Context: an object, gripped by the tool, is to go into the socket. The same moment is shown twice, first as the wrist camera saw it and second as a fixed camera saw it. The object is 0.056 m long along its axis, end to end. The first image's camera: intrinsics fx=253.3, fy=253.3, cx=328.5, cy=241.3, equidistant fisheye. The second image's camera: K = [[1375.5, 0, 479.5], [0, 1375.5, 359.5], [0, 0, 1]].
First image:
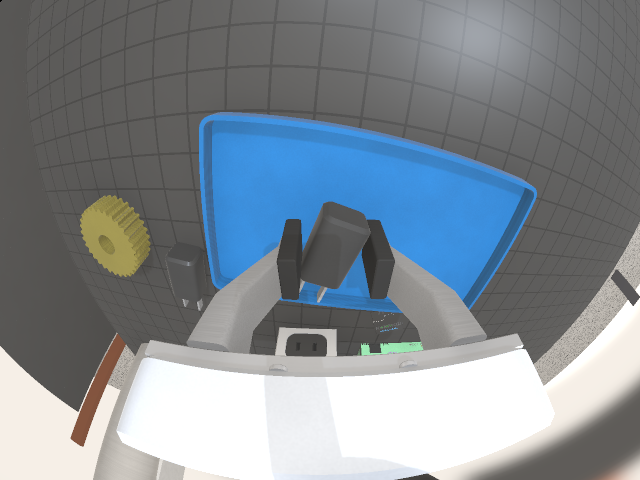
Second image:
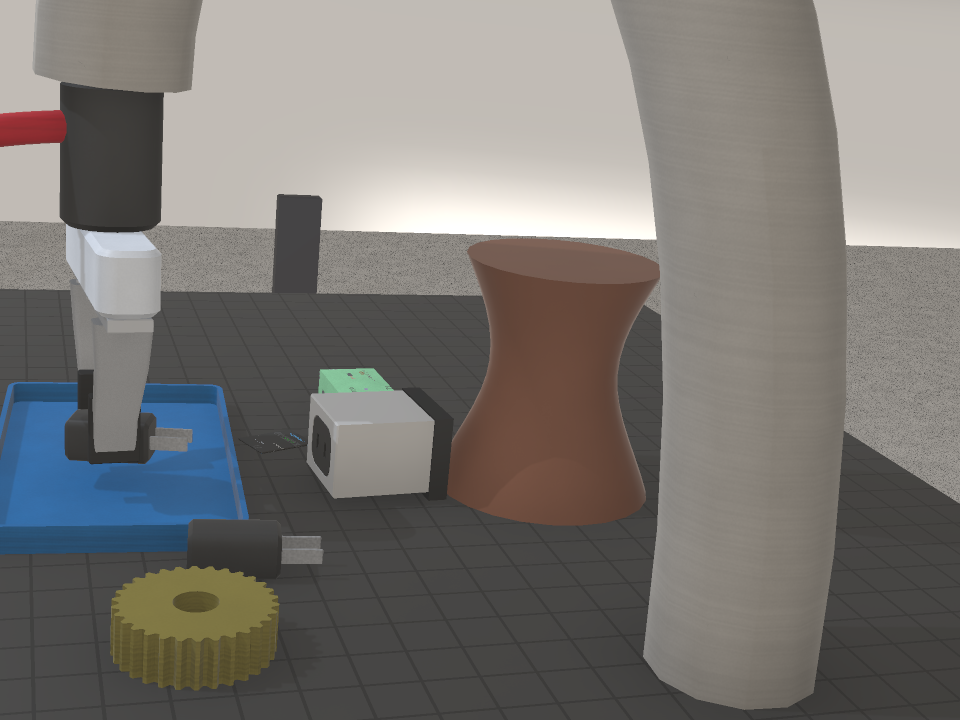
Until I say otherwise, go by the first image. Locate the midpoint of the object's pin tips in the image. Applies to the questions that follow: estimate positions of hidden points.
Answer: [307, 296]
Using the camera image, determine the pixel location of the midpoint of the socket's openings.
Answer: [306, 346]
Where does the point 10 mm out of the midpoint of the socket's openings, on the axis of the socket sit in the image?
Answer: [305, 339]
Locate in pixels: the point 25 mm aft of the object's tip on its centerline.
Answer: [323, 264]
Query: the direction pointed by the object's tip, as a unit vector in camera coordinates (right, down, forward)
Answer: [-0.38, 0.78, 0.50]
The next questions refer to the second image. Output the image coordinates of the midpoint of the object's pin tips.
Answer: [190, 440]
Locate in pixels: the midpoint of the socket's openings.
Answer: [321, 445]
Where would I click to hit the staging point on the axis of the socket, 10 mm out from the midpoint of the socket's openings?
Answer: [301, 446]
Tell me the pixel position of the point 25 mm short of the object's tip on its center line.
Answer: [136, 437]
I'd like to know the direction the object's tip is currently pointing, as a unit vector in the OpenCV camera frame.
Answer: [1.00, 0.05, 0.04]
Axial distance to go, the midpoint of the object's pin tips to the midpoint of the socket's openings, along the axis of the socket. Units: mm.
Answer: 62.8 mm
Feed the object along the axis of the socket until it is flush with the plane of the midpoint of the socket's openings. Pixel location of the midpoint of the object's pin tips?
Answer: [319, 434]
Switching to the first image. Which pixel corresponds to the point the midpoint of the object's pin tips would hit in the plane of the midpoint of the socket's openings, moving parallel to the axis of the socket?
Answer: [310, 351]
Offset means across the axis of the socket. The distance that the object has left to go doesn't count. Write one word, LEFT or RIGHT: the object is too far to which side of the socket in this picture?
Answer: RIGHT
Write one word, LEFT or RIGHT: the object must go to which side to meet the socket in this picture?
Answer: LEFT
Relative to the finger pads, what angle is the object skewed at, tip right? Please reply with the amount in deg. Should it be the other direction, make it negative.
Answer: -21
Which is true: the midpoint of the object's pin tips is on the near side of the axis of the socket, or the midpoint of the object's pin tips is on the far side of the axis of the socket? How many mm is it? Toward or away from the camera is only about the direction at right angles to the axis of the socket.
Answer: 5.1 mm to the near side
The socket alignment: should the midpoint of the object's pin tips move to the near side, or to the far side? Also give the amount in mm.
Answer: 5.1 mm to the far side
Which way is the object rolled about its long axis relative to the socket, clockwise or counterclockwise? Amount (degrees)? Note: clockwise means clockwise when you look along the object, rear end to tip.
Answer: 2° counterclockwise
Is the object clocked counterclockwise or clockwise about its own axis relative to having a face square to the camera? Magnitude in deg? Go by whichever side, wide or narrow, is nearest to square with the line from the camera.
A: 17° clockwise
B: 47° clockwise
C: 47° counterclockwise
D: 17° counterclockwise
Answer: D
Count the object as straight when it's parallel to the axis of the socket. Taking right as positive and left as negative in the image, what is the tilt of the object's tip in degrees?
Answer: -21°
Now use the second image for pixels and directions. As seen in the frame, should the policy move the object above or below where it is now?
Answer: Below
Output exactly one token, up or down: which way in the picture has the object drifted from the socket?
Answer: up
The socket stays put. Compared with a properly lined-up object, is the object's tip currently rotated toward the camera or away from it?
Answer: The tip is rotated 20° toward the camera.
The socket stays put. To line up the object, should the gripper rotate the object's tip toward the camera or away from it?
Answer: Rotate the tip 20° away from the camera.
